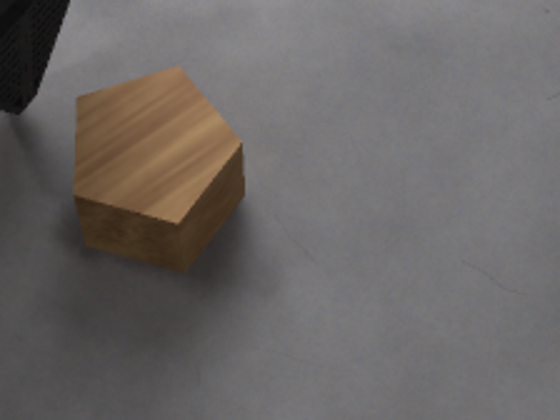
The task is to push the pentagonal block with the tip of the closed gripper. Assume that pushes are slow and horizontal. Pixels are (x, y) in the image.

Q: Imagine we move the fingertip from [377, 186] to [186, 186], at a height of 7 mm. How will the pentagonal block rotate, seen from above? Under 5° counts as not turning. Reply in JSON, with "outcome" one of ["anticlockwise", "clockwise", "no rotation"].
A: {"outcome": "no rotation"}
